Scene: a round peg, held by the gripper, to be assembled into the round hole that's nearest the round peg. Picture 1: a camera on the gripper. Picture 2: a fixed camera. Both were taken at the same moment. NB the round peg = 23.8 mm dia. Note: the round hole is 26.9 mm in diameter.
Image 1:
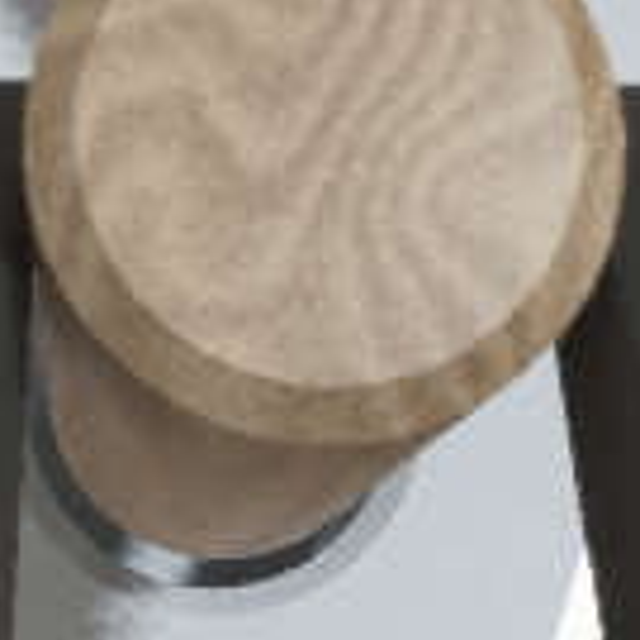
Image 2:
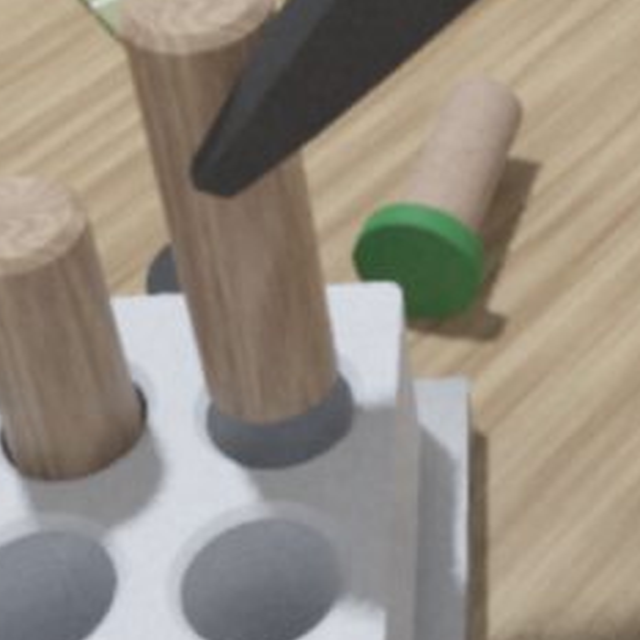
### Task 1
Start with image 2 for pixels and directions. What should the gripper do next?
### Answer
It's lined up and straight, so guide it straight in.
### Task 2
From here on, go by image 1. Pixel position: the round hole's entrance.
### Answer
(213, 398)
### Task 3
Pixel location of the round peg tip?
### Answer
(218, 388)
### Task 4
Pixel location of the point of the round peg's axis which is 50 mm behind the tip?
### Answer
(268, 274)
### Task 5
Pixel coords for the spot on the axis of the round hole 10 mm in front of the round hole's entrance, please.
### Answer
(220, 381)
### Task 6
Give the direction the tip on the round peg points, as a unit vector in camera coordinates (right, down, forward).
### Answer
[-0.06, 0.19, 0.98]
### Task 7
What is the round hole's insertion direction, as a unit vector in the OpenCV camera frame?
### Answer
[-0.06, 0.19, 0.98]
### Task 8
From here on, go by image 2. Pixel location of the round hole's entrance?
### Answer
(278, 403)
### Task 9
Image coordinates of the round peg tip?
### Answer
(273, 378)
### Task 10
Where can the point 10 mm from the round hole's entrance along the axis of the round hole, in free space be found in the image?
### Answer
(270, 364)
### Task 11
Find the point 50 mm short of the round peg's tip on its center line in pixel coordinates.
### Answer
(229, 166)
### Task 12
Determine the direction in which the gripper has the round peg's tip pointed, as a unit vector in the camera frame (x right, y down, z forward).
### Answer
[0.07, 0.79, 0.60]
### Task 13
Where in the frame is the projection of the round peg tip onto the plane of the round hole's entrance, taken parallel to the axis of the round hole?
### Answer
(278, 402)
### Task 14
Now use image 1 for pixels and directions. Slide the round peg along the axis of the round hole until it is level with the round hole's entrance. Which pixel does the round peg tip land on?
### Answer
(214, 399)
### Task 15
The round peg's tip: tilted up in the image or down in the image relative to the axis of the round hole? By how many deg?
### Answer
0°
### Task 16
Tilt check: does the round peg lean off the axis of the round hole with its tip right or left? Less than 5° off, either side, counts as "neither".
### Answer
neither
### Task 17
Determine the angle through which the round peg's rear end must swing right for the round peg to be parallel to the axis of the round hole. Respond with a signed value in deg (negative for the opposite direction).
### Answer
0
